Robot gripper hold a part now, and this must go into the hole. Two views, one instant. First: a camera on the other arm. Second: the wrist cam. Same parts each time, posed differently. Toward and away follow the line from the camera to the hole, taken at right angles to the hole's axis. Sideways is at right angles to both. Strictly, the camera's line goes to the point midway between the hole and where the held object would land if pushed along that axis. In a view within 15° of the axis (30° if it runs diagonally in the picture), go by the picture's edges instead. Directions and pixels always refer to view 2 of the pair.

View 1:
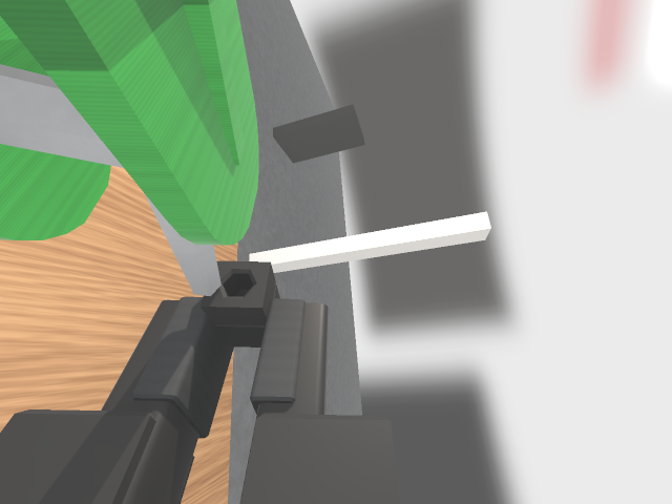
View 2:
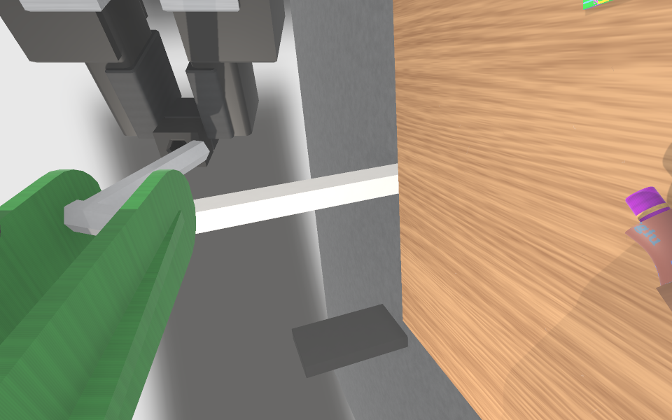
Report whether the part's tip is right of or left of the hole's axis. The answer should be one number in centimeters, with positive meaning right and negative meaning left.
0.46

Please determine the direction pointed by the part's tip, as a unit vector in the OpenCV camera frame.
[0.25, -0.47, 0.84]

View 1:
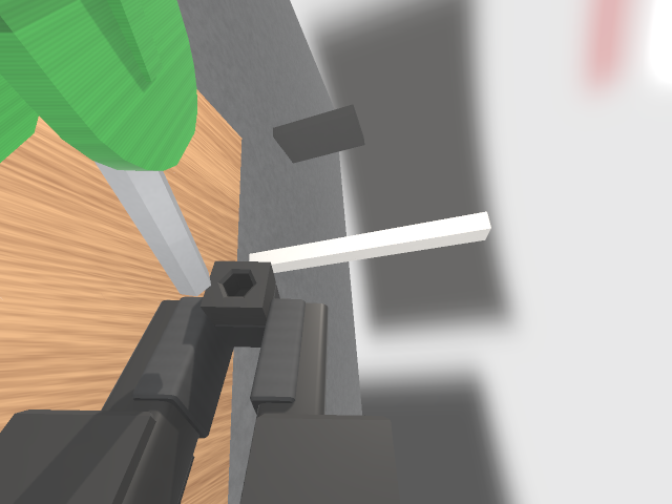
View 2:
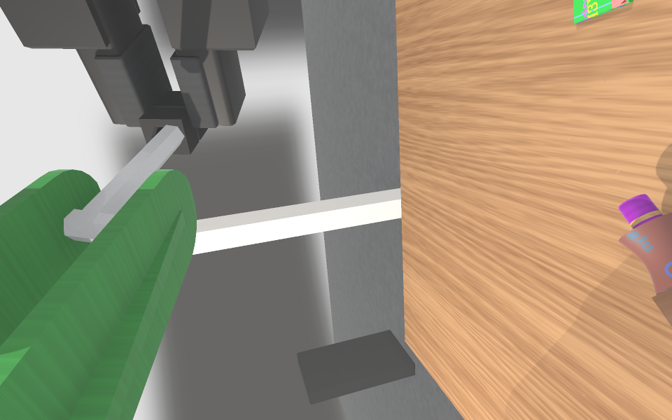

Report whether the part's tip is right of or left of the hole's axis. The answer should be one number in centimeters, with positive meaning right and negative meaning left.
0.12

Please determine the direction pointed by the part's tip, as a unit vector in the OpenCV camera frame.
[0.09, -0.62, 0.78]

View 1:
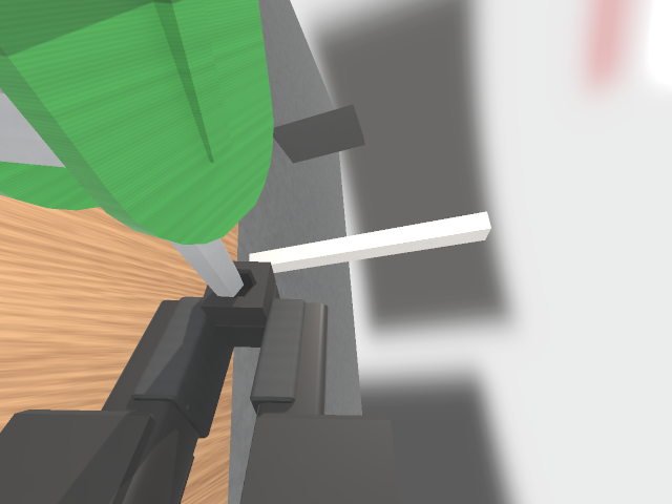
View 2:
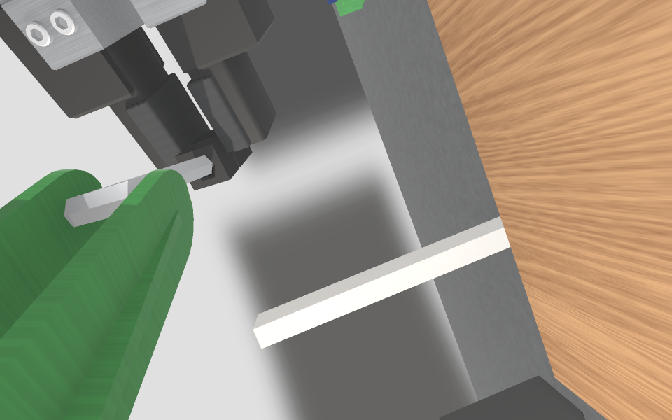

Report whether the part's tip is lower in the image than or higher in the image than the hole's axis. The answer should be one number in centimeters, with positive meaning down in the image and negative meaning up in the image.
-0.03

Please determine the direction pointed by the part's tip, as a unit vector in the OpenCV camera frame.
[0.26, -0.33, 0.91]
